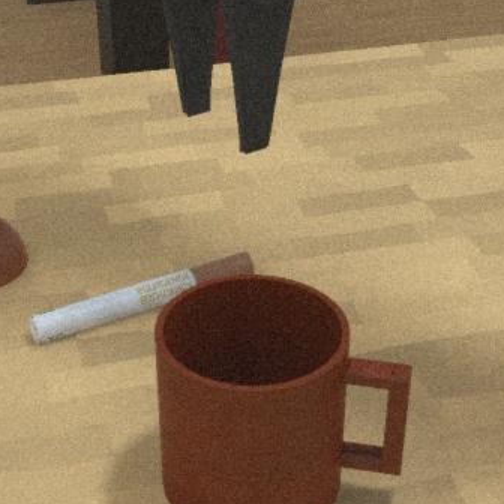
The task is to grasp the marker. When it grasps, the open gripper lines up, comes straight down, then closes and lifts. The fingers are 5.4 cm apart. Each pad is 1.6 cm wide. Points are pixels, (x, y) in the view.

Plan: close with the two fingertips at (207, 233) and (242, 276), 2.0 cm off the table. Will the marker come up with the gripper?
No.
